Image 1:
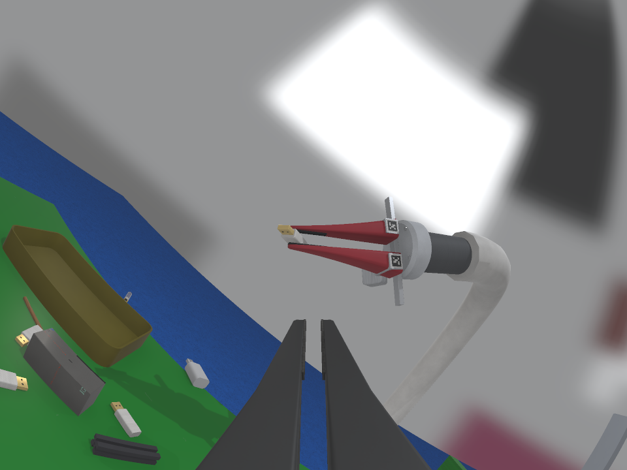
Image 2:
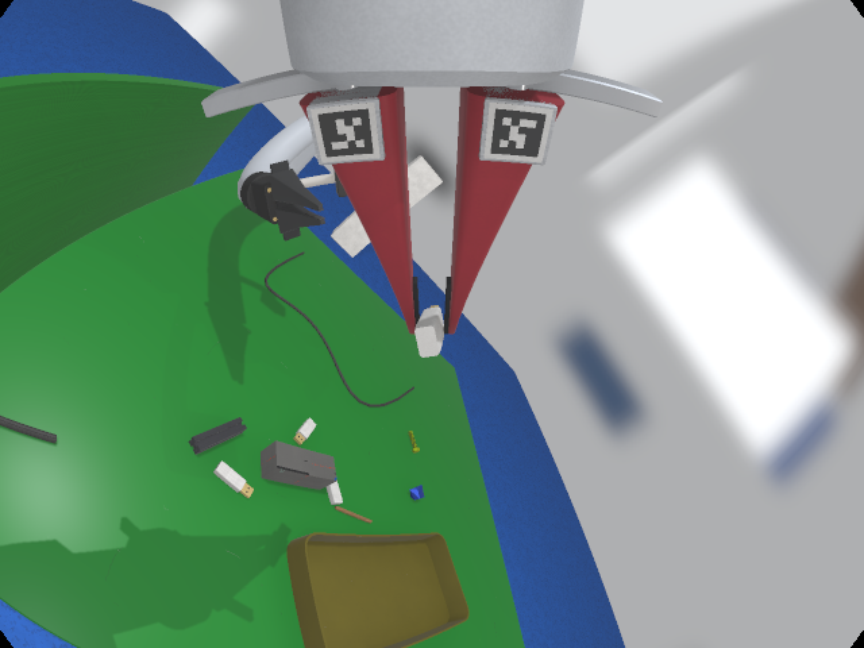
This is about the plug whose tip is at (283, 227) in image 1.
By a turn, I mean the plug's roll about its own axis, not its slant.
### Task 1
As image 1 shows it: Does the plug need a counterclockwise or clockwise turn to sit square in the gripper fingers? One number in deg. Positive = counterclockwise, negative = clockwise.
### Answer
11
